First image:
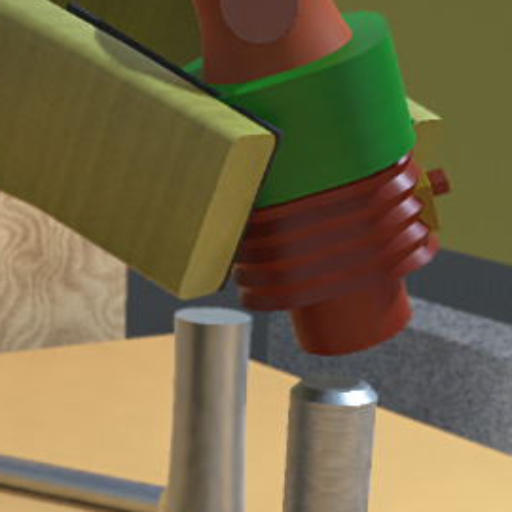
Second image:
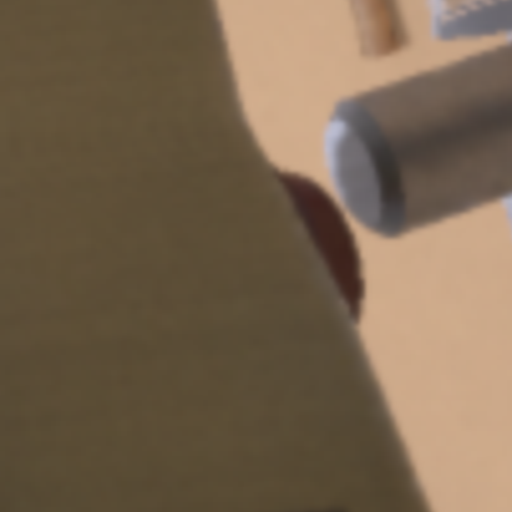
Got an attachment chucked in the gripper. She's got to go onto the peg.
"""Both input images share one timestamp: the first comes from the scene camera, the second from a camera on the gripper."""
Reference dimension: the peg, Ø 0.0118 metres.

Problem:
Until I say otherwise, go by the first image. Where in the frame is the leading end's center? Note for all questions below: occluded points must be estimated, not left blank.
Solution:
(354, 329)

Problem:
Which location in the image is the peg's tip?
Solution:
(334, 383)

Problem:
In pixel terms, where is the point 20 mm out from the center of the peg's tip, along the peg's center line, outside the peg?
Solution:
(345, 233)

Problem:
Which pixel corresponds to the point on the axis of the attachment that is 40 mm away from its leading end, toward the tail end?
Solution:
(271, 37)

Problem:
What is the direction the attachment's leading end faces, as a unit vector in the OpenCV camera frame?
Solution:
[0.27, 0.82, 0.51]

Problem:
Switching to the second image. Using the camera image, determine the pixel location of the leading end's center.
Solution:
(296, 270)

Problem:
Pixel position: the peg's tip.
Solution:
(352, 173)

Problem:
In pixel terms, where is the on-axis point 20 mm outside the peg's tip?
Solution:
(128, 252)

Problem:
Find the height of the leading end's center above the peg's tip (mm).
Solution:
6.1 mm

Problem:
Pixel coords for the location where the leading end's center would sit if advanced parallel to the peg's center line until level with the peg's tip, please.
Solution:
(362, 246)

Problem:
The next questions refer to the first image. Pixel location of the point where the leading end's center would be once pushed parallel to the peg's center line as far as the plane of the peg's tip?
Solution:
(351, 373)

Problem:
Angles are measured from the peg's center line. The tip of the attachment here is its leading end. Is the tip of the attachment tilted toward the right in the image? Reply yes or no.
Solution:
yes

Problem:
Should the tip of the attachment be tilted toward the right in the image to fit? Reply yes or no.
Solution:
no

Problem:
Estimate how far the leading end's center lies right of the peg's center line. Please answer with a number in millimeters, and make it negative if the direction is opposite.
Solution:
2.2

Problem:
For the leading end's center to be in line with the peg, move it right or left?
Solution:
left

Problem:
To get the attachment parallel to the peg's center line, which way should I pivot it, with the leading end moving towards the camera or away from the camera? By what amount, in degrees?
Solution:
towards, 11°

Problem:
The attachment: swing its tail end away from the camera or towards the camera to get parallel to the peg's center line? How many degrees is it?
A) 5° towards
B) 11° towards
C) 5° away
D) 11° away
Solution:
D

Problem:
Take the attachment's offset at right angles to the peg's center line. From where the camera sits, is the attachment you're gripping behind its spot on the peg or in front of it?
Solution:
Behind

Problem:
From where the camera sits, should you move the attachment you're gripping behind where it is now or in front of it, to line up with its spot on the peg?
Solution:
In front
